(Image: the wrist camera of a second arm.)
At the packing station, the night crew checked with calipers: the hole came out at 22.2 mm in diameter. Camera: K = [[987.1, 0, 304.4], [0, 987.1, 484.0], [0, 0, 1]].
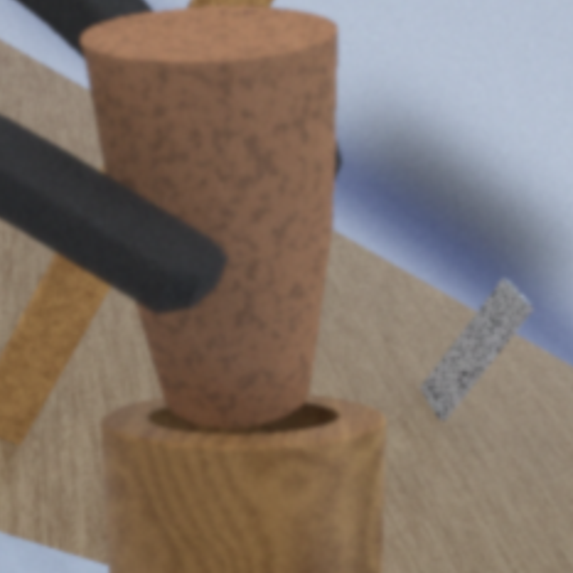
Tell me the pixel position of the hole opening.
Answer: (243, 415)
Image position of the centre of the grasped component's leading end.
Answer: (236, 387)
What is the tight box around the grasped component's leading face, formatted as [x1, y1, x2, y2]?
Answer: [162, 352, 310, 427]
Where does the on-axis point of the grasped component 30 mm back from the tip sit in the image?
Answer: (216, 111)
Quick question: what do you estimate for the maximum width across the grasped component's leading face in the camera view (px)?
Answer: 148 px
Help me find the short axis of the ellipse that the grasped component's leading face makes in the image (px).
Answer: 74 px
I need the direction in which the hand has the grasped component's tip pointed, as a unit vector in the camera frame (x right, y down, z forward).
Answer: [0.02, 0.81, 0.59]
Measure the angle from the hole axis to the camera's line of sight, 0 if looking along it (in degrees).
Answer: 79°
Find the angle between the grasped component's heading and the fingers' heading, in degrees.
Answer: 66°
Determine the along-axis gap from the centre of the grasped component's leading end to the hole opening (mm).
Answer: 4 mm
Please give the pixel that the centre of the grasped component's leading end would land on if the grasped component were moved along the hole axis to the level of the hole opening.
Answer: (237, 418)
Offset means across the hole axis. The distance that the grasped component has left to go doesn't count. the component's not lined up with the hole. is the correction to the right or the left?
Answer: to the right
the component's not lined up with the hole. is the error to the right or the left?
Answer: to the left
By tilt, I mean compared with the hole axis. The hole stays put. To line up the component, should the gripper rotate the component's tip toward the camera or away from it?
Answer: Rotate the tip 21° toward the camera.
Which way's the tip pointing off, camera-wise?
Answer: Away from the camera.
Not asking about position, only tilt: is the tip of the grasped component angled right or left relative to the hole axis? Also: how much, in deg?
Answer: right, 3°
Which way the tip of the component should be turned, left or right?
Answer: It should be turned to the left.
